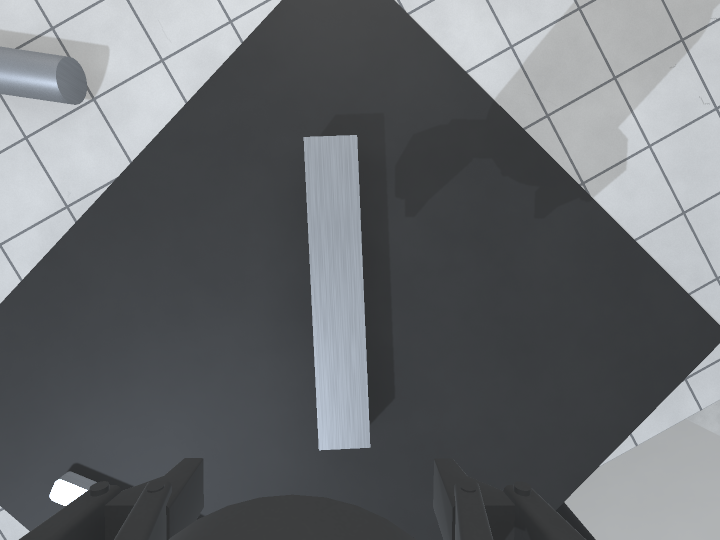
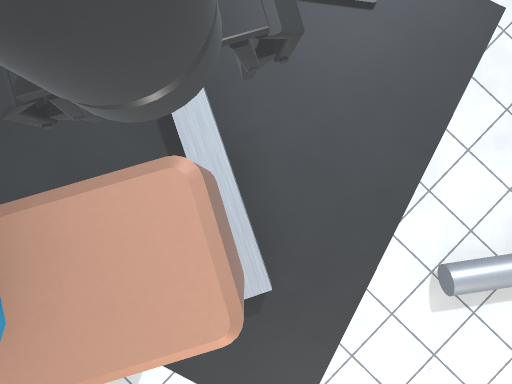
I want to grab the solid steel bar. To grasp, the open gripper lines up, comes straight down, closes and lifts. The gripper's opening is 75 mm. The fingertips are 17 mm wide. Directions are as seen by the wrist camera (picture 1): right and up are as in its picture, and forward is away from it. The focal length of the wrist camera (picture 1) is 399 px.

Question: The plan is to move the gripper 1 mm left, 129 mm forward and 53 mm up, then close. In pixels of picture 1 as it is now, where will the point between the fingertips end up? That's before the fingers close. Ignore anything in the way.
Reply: (337, 296)

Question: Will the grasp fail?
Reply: No.

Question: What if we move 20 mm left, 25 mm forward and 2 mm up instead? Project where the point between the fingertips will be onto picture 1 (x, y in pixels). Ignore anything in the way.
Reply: (275, 444)

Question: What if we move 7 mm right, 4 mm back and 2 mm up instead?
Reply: (341, 483)

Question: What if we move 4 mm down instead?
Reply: (319, 496)

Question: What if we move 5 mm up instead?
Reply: (318, 469)

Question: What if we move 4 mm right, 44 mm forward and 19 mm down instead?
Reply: (338, 474)

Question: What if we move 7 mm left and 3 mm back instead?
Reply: (296, 488)

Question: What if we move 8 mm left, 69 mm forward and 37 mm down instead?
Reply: (317, 483)

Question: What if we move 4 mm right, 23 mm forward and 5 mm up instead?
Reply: (335, 438)
